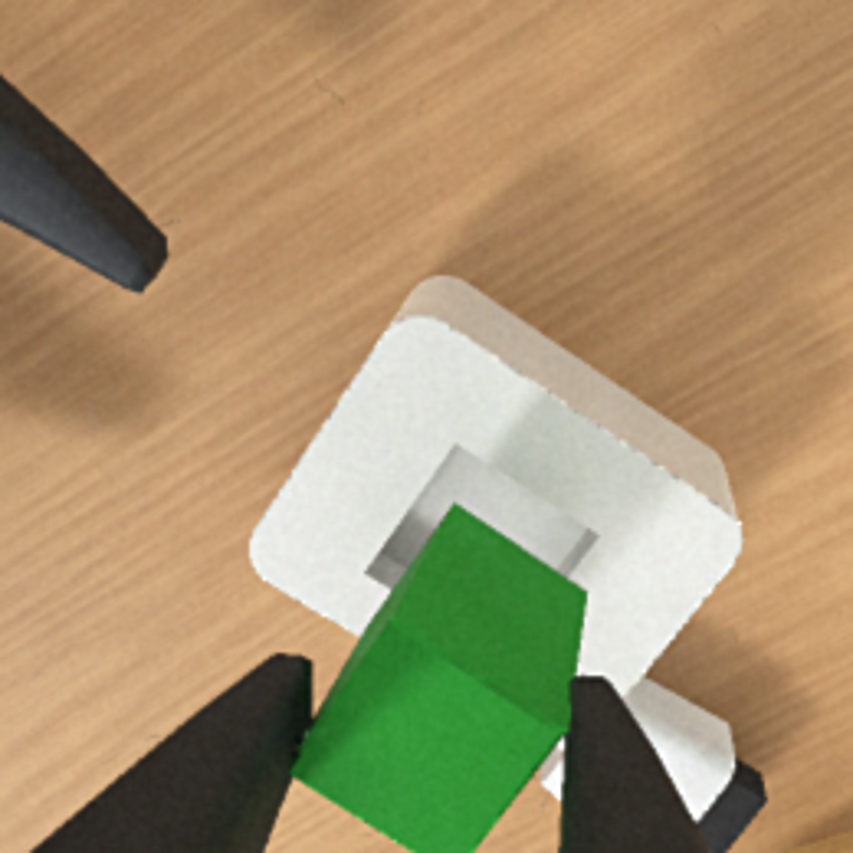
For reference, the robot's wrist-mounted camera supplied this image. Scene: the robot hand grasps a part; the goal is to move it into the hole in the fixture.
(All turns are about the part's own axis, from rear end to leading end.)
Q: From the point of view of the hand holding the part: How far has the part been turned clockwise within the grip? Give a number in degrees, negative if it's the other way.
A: 30
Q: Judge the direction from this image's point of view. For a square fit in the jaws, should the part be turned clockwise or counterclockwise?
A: counterclockwise
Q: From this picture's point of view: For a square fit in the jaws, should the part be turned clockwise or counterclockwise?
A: counterclockwise
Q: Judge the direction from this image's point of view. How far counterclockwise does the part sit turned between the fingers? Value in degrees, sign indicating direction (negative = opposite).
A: -30
